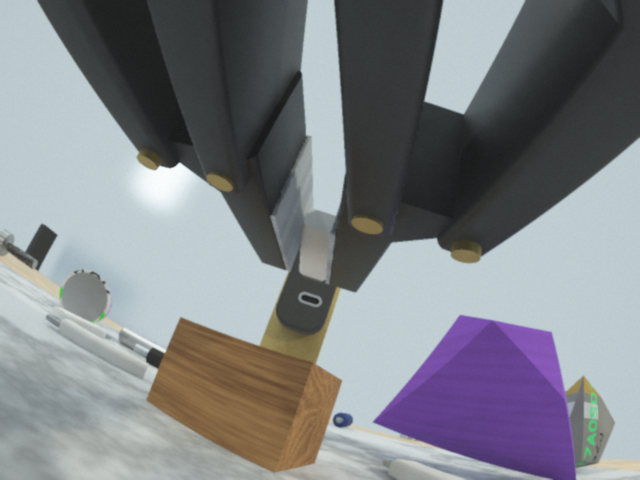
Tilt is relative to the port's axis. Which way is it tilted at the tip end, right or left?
left
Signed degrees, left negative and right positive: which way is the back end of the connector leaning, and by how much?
+3°
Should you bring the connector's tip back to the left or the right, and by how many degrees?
The right, 3°
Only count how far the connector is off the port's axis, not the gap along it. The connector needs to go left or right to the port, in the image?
Left
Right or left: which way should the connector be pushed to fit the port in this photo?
It should be pushed to the left.
